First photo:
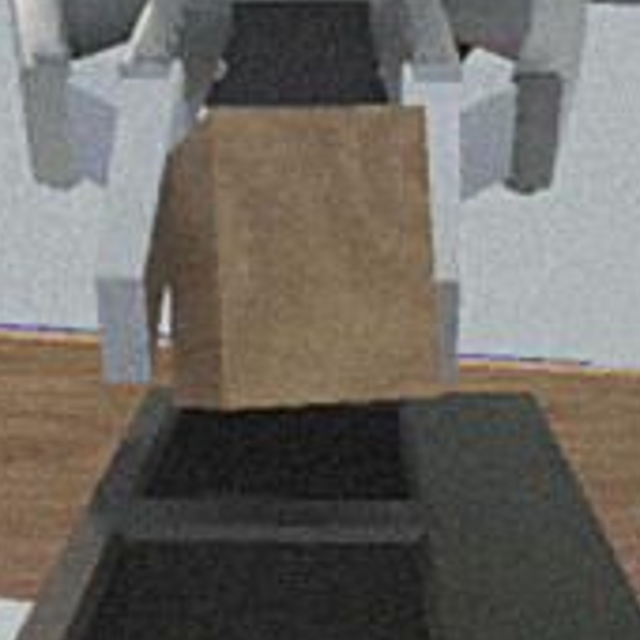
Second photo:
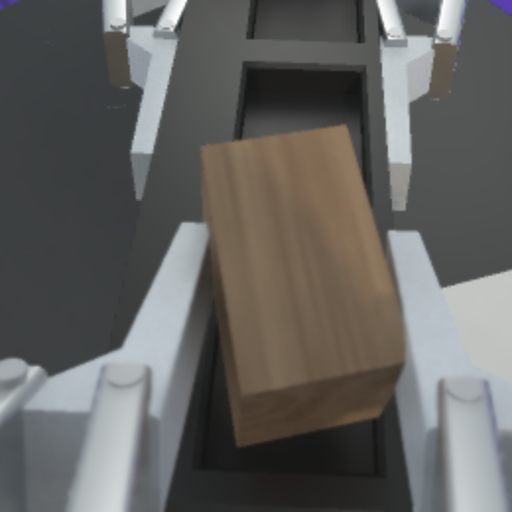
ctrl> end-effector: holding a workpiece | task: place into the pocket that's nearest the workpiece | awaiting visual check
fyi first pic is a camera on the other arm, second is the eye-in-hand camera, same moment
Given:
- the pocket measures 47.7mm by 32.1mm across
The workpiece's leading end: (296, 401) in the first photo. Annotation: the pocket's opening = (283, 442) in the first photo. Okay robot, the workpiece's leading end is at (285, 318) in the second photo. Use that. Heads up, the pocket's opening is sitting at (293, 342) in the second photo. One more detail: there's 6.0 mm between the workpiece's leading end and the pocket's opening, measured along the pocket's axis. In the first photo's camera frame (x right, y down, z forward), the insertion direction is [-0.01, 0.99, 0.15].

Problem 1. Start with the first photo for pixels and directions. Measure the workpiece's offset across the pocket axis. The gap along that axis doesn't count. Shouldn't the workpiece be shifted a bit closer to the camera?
No

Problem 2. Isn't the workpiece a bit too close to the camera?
Yes

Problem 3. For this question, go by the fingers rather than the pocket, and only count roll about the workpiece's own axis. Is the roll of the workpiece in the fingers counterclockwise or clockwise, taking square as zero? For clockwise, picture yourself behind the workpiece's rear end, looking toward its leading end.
Counterclockwise

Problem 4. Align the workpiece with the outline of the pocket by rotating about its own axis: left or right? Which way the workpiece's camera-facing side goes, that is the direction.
Left

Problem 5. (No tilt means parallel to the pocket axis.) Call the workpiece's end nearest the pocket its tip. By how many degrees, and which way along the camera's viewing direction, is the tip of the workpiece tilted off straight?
13° toward the camera

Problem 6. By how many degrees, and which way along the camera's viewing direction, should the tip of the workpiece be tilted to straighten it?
13° away from the camera
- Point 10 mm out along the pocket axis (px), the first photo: (283, 369)
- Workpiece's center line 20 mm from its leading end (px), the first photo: (289, 249)
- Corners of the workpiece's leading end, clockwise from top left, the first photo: (173, 406), (353, 395), (442, 396), (224, 408)
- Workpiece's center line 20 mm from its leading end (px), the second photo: (293, 280)
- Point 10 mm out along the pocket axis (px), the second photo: (294, 314)
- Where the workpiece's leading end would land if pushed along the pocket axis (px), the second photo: (285, 334)
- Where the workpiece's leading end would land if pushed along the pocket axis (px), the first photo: (296, 446)

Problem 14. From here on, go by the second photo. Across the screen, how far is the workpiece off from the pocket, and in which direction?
1.8 mm to the left

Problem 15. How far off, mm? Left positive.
1.8 mm
